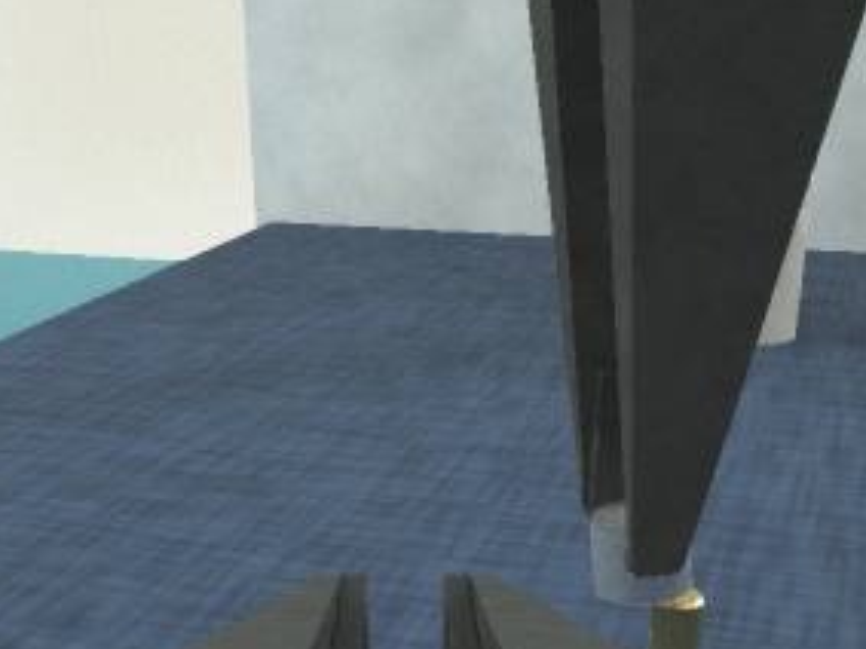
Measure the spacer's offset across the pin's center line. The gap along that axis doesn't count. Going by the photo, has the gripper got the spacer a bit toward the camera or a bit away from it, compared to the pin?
A bit toward the camera, 2 mm.

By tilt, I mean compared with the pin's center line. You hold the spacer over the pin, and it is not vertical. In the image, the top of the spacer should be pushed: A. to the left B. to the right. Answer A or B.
B

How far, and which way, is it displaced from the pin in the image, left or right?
7 mm left
